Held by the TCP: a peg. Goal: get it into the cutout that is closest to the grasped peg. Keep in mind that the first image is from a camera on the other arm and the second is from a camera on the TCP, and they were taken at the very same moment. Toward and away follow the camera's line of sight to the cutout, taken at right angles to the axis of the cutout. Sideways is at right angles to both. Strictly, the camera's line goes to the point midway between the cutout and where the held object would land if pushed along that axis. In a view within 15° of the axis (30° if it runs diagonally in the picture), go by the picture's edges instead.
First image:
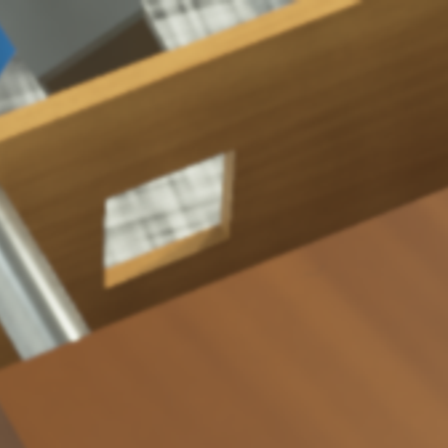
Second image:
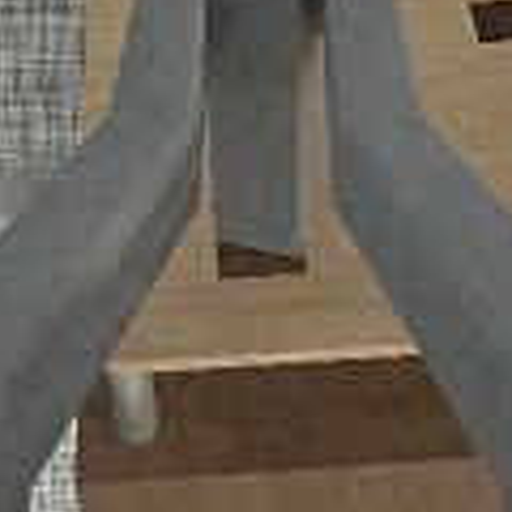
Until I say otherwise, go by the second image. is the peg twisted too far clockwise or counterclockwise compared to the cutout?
clockwise
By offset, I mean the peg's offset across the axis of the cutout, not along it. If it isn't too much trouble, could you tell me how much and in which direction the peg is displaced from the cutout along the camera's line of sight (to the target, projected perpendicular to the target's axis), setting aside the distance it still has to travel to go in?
4.5 mm toward the camera
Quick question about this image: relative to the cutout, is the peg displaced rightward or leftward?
It's displaced rightward.
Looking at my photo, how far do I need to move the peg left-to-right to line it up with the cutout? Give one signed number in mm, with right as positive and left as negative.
-1.0 mm
